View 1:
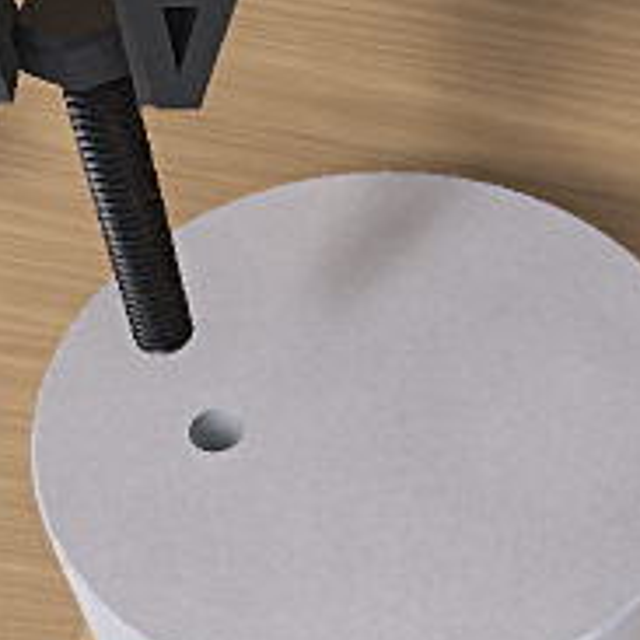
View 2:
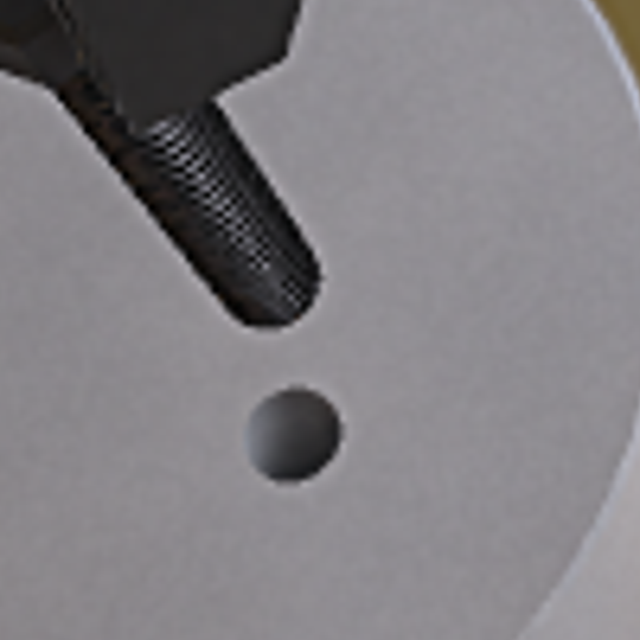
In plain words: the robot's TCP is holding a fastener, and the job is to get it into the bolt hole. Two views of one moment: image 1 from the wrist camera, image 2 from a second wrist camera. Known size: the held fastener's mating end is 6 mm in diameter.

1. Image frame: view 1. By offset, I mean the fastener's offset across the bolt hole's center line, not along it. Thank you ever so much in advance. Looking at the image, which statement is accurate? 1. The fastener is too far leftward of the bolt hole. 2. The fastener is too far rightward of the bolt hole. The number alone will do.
1

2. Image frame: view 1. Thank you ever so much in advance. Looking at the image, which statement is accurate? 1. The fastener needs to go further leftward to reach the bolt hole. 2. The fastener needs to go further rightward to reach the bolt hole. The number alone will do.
2

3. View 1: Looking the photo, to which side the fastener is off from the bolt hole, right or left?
Left

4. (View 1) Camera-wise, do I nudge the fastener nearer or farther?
farther

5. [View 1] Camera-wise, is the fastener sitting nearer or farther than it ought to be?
nearer
